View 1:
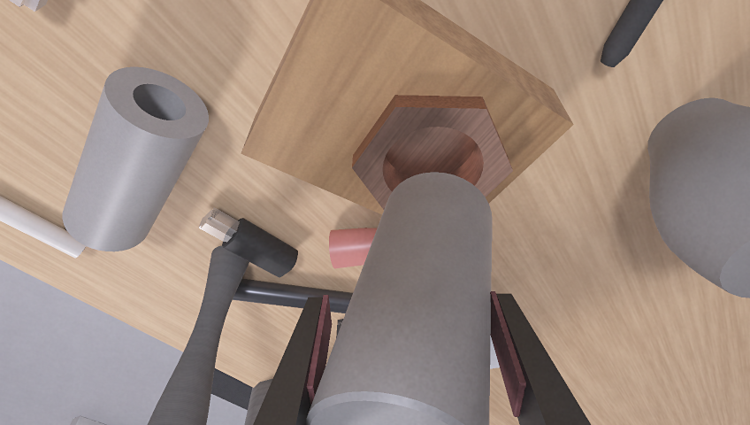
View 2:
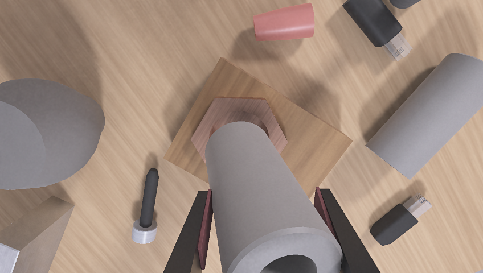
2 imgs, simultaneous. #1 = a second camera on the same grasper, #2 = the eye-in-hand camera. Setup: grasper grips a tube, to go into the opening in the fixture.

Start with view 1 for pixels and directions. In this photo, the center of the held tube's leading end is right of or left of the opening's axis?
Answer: Left
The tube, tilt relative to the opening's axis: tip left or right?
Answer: Right
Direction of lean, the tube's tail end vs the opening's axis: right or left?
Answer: Left
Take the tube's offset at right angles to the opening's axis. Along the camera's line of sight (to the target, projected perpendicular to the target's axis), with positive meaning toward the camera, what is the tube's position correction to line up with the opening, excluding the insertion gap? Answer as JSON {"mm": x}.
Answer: {"mm": 0.8}
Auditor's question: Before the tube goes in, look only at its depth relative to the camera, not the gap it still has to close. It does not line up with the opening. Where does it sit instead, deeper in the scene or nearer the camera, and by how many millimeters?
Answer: Deeper in the scene, 0.8 mm
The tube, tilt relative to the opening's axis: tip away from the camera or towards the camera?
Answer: Away
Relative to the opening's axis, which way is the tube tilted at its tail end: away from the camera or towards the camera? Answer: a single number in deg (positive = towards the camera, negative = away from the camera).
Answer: 12
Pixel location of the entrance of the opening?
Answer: [432, 169]
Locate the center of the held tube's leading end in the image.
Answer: [437, 218]
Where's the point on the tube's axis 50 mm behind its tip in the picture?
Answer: [414, 338]
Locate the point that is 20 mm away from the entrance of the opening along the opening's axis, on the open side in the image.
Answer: [437, 206]
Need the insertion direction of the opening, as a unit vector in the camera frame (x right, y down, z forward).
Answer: [0.00, -0.70, 0.72]
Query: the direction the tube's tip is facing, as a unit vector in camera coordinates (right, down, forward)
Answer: [0.21, -0.56, 0.80]
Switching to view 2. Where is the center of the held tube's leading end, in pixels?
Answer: [238, 152]
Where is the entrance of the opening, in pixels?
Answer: [239, 140]
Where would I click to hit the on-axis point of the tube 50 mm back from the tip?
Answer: [262, 214]
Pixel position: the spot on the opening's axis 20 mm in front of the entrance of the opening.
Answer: [237, 151]
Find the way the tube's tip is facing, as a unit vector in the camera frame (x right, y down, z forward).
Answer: [-0.20, -0.40, 0.89]
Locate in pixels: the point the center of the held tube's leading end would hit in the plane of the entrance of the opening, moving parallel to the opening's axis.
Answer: [240, 139]
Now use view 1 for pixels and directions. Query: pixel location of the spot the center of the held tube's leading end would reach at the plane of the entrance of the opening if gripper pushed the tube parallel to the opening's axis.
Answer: [431, 171]
